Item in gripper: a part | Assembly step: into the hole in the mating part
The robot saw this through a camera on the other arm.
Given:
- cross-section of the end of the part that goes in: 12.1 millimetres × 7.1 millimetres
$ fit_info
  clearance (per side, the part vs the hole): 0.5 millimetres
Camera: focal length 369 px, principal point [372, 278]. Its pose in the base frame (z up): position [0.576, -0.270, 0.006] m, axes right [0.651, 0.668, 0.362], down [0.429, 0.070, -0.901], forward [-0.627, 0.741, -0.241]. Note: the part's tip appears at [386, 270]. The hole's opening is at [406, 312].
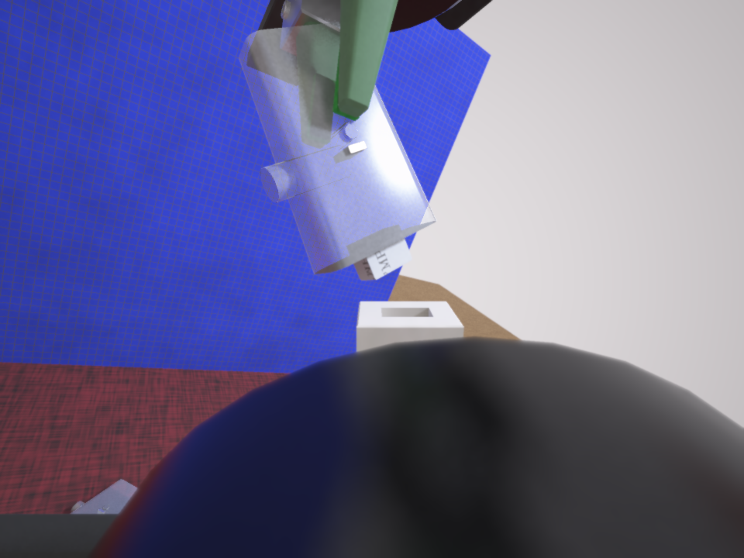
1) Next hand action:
Swing the part's back end 22° right, pivoting on its tip. Turn it 34° clockwise, as seen from its back end. Shift the part 5 mm right and 2 mm away from the camera. Then slide it straight in.

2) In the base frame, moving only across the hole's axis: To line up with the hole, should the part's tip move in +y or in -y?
+y

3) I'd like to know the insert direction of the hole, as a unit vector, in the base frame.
[0.28, 0.24, -0.93]

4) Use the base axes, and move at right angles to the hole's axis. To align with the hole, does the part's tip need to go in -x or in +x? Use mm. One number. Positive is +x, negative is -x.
2

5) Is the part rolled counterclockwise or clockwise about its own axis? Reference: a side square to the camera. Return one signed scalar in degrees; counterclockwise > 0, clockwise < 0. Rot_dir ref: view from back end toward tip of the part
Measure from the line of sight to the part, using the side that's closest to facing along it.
32

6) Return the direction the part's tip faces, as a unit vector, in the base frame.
[0.51, 0.46, -0.73]

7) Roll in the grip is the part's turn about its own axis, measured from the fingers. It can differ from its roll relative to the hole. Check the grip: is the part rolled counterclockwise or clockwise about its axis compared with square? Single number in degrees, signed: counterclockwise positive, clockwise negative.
0

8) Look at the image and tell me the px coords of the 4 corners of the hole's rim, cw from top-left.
[381, 307], [428, 307], [433, 317], [381, 317]

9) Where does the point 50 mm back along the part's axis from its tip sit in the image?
[304, 65]

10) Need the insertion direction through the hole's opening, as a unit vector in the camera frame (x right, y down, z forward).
[0.00, 0.97, 0.23]

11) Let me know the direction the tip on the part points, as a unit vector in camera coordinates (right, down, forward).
[0.37, 0.91, 0.19]

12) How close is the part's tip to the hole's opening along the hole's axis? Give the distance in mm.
11 mm

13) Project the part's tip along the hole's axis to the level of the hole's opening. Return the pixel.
[386, 314]

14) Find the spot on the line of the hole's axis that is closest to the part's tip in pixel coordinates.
[407, 269]

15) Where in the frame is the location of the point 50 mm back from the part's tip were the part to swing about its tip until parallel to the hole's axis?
[388, 46]
